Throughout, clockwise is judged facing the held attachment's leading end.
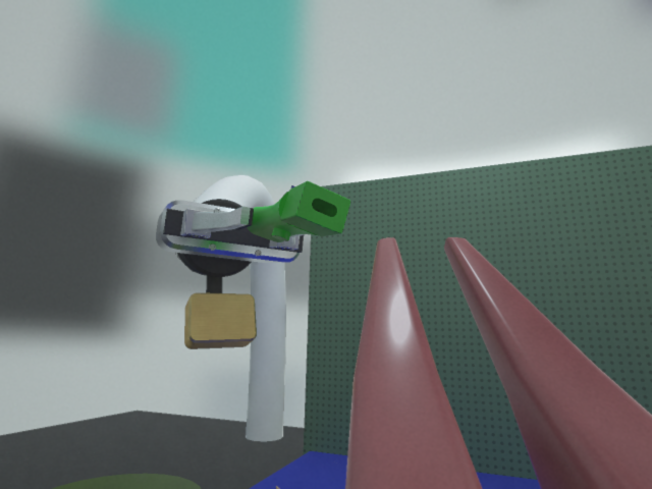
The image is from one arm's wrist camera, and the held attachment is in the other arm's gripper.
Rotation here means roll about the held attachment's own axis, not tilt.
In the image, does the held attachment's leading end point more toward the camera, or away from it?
toward
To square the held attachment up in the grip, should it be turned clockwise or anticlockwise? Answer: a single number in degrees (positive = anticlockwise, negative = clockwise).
11.5
